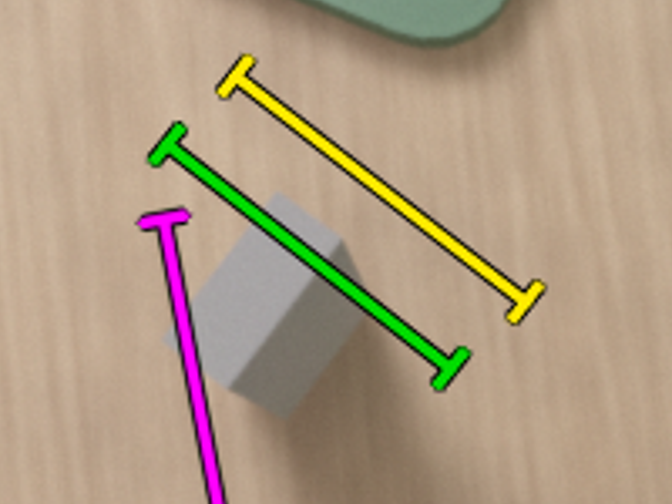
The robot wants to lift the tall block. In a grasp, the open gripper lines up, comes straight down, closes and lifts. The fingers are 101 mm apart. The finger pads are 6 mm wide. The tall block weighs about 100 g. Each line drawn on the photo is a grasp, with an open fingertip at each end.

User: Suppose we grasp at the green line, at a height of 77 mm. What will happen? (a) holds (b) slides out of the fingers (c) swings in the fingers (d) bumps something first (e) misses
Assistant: a
